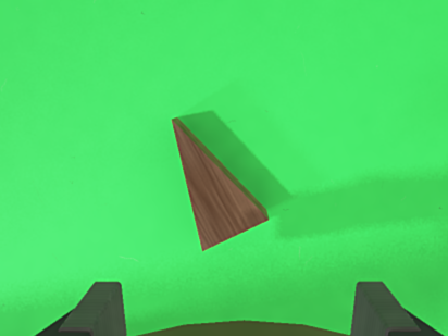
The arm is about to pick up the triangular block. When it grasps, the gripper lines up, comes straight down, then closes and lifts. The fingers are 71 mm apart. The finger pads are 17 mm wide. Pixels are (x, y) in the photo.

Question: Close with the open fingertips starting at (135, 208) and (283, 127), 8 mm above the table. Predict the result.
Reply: It's held firmly, and lifts cleanly.
